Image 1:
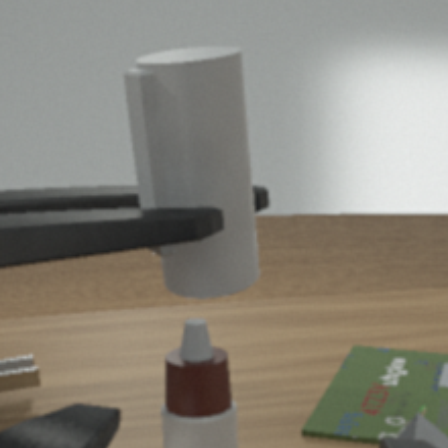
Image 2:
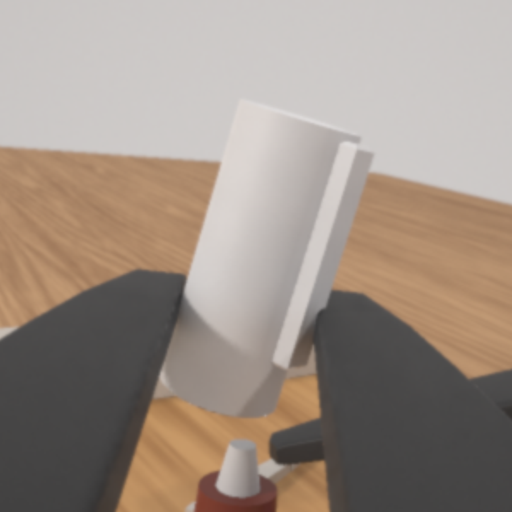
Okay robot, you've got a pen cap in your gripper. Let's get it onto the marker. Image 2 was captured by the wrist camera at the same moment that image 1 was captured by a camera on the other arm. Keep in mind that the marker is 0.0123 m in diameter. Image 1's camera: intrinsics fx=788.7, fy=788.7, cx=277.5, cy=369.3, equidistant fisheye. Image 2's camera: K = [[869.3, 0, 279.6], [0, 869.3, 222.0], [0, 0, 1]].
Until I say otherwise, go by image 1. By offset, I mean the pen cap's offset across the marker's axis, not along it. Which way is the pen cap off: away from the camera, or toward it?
away
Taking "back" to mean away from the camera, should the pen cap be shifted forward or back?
forward
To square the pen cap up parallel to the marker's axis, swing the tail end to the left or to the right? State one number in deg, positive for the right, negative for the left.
5
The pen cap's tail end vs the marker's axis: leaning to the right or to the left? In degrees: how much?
Left, 5 degrees
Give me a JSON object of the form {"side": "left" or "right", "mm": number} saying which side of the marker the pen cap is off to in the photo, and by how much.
{"side": "right", "mm": 3.1}
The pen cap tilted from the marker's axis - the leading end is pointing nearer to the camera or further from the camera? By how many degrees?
Further, 10 degrees
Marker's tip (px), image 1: (195, 321)
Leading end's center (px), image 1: (211, 278)
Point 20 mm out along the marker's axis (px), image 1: (191, 207)
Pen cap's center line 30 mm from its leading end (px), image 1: (194, 110)
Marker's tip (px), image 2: (242, 444)
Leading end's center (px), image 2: (217, 391)
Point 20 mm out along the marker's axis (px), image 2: (258, 304)
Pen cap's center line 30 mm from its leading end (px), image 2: (280, 185)
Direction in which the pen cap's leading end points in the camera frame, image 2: [-0.29, 0.95, 0.15]
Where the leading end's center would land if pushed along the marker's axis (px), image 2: (213, 436)
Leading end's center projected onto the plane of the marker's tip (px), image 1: (212, 315)
